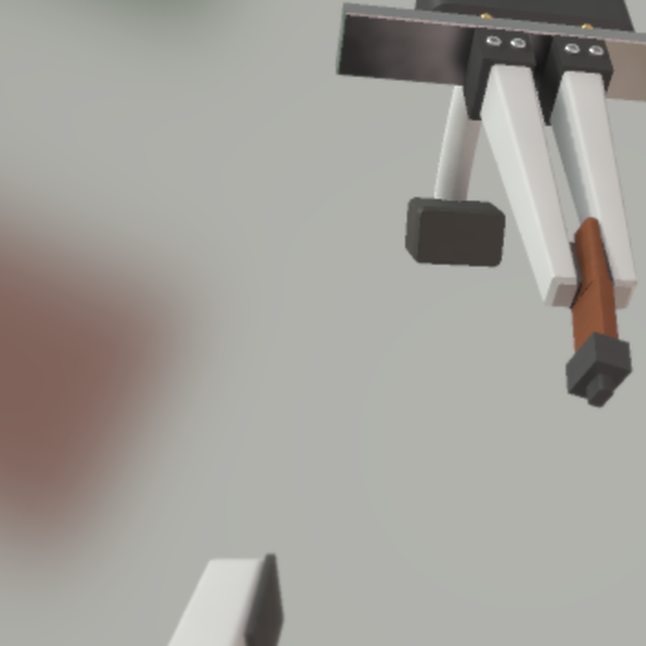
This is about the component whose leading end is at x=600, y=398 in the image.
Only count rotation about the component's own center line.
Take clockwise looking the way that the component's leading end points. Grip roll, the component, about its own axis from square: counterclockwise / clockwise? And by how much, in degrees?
Counterclockwise, 14°
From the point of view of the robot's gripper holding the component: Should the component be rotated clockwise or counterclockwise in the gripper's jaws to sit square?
Clockwise
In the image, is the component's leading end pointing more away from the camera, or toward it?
Toward
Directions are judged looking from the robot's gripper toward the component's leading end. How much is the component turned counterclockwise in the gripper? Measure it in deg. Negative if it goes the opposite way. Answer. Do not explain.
14
